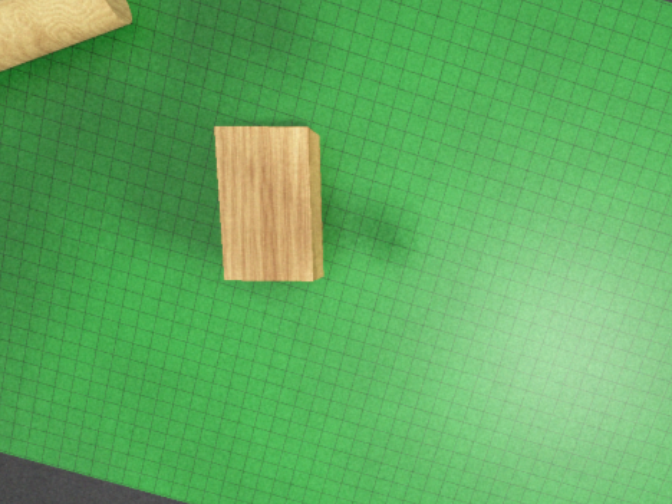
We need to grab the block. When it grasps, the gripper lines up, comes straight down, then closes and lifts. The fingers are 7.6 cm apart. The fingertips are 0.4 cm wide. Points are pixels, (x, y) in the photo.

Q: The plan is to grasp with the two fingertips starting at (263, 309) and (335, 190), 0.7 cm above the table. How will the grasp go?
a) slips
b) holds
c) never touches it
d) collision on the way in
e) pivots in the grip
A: a
